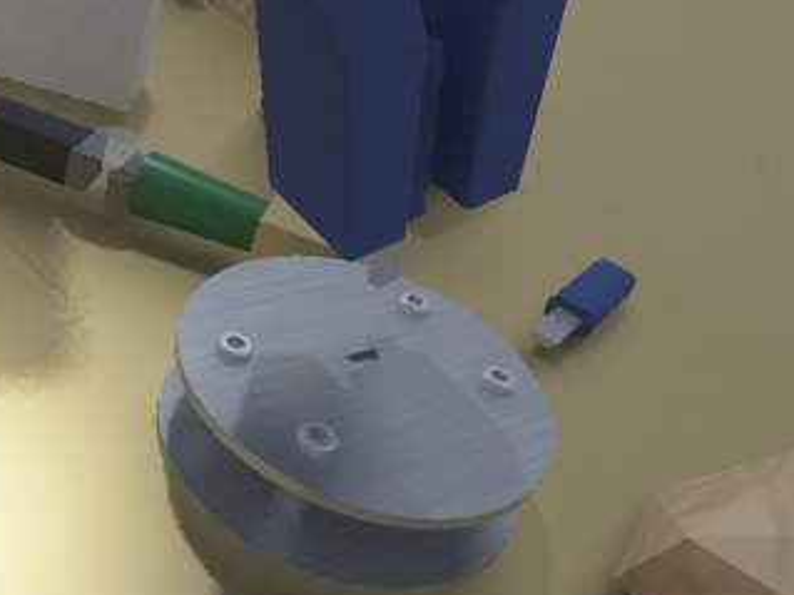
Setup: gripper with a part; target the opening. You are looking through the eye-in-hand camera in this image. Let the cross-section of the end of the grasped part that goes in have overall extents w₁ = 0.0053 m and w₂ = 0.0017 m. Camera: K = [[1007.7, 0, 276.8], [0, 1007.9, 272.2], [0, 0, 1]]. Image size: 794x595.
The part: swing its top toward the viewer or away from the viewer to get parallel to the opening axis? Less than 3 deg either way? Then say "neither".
away
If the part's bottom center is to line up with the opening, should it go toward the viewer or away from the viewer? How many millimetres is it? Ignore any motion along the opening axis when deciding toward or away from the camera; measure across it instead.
9.8 mm toward
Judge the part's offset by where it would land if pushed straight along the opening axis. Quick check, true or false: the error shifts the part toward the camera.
False
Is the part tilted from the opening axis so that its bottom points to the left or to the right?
right
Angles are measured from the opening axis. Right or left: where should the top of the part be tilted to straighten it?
right
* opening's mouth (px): (364, 356)
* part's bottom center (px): (385, 279)
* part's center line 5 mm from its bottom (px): (388, 254)
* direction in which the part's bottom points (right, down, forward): [0.00, 0.73, 0.68]
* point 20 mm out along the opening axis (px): (411, 239)
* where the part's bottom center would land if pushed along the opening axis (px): (370, 318)
